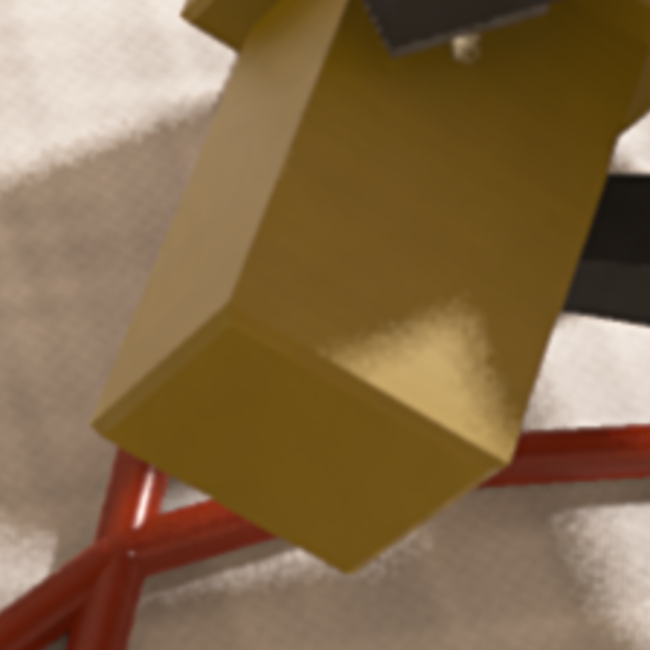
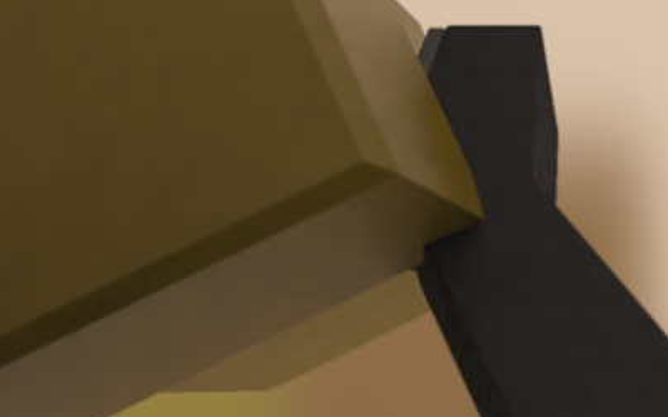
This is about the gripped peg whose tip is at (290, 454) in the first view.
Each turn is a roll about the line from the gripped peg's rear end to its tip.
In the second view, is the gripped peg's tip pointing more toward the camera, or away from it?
away
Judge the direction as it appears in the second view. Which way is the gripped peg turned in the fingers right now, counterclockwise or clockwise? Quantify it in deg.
counterclockwise, 27°
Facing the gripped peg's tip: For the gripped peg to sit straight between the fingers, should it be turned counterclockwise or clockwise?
counterclockwise
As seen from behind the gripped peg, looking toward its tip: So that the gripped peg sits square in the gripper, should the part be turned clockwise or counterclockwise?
clockwise
